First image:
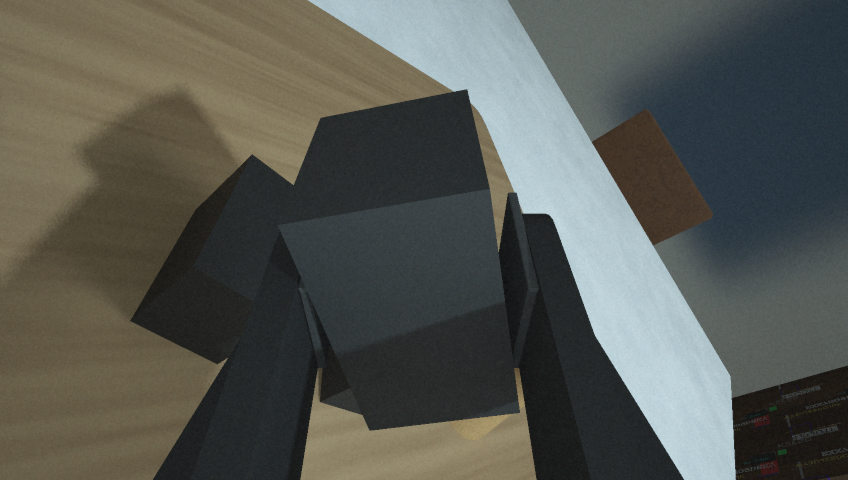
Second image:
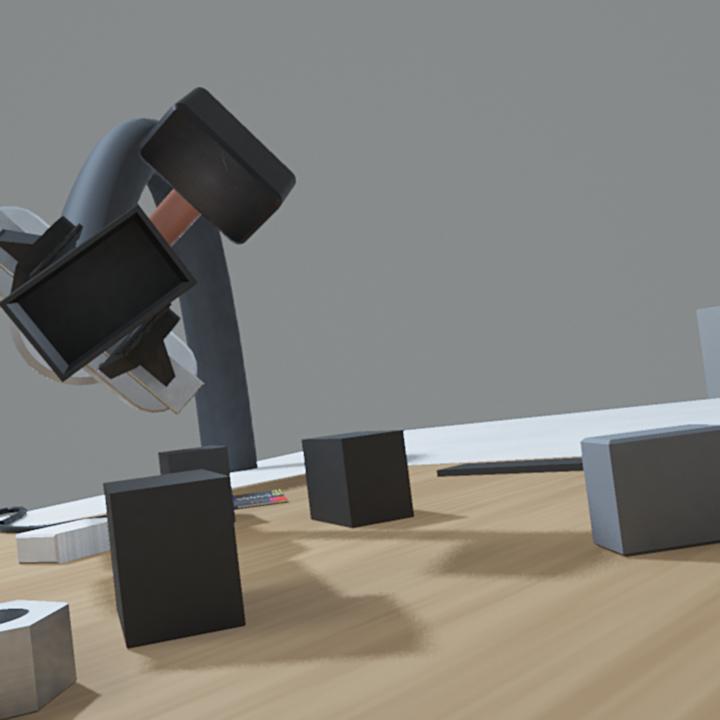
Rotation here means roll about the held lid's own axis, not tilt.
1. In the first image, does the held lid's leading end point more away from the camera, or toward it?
away
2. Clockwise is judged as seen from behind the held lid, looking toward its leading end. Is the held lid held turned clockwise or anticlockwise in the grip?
anticlockwise
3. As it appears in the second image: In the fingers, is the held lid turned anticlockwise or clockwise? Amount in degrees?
clockwise, 11°
